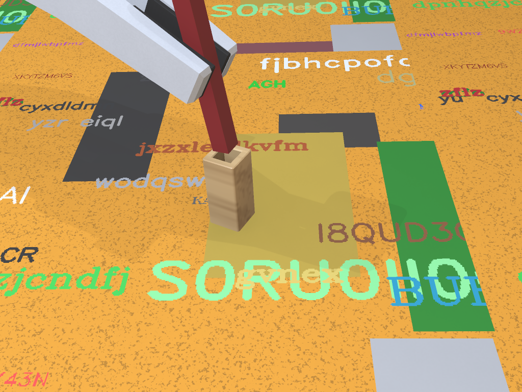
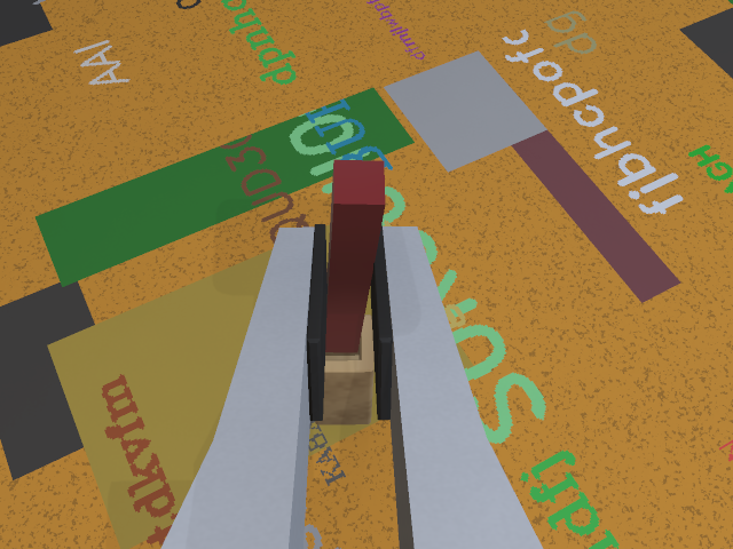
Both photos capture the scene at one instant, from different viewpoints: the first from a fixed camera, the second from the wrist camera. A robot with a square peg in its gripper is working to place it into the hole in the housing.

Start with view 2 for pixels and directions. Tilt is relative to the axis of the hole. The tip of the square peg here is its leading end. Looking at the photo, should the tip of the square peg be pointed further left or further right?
It should be pointed further right.
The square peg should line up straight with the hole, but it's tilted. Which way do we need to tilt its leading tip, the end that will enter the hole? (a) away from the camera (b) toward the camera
b
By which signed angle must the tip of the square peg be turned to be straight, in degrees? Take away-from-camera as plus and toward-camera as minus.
-7°
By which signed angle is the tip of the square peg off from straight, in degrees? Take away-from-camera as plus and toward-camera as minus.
+7°
